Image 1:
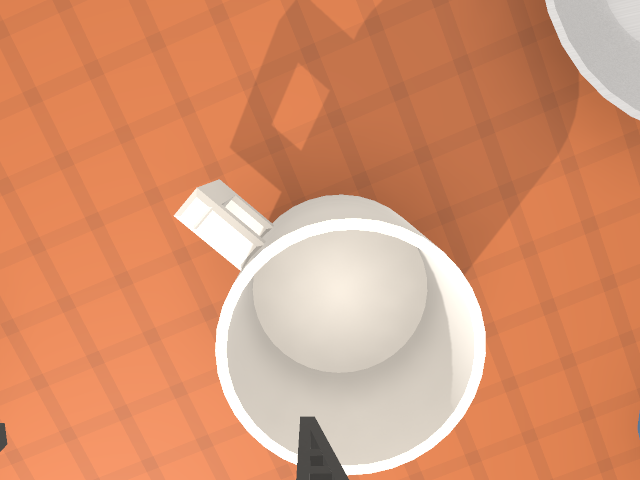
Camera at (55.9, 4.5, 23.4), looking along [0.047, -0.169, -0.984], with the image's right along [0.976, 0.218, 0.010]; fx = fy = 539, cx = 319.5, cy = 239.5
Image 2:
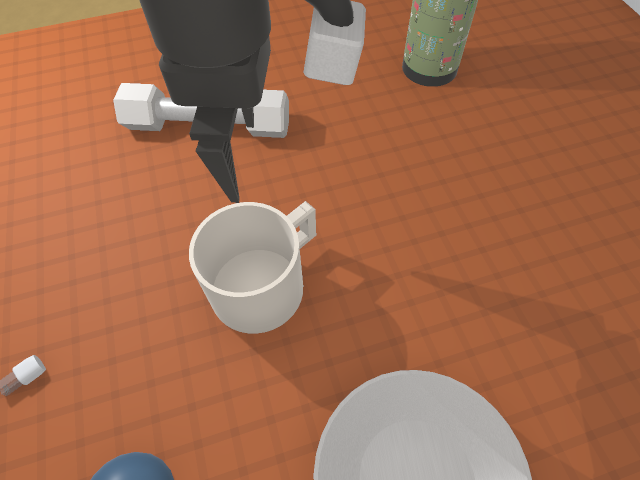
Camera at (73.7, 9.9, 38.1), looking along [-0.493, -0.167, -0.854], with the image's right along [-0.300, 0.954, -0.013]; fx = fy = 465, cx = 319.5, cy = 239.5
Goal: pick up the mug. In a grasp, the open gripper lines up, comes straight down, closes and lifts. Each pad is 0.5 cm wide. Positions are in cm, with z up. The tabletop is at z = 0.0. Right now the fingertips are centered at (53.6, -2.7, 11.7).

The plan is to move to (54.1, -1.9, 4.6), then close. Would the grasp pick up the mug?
Yes.
